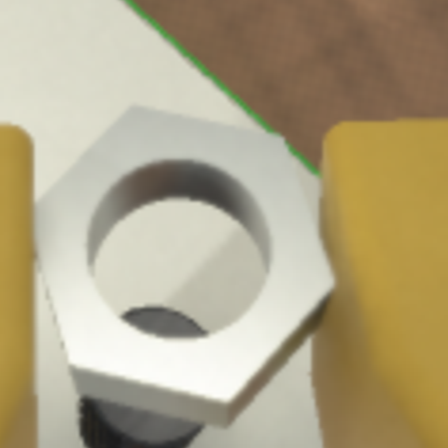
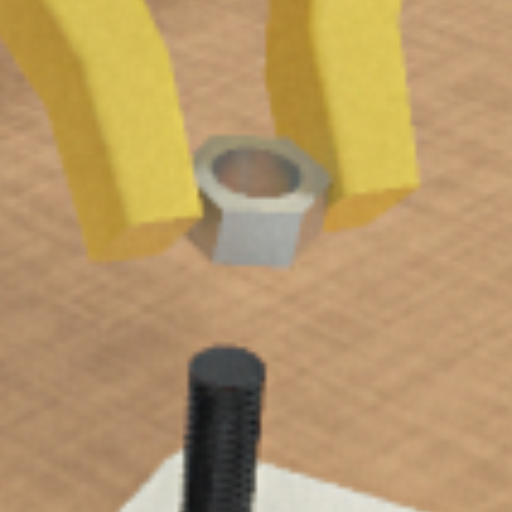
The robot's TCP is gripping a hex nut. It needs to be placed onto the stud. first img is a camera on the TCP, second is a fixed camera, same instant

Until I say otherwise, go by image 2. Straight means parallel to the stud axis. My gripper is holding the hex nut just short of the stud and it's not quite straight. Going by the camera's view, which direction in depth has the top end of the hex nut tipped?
Toward the camera

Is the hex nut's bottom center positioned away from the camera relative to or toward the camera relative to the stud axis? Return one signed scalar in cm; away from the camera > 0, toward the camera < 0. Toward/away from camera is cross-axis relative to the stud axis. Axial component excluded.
-0.33

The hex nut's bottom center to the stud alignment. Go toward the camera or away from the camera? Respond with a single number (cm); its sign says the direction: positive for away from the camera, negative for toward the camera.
0.33

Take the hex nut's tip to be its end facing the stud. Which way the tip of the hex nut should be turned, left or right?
It should be turned to the right.

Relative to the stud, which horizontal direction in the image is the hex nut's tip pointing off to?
Left
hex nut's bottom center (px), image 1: (179, 284)
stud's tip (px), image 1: (155, 375)
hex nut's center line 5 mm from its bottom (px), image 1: (178, 263)
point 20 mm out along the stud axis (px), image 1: (170, 344)
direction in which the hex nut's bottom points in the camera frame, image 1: [0.08, 0.44, 0.90]
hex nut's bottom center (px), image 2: (244, 228)
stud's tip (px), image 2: (227, 364)
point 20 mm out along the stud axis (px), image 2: (237, 232)
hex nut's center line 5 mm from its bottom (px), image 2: (251, 196)
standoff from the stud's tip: 2.26 cm
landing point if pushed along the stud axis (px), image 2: (233, 378)
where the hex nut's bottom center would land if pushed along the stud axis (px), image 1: (160, 326)

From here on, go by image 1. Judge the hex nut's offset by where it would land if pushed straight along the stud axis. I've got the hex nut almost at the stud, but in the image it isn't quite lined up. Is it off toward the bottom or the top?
top

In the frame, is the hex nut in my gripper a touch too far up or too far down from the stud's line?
up
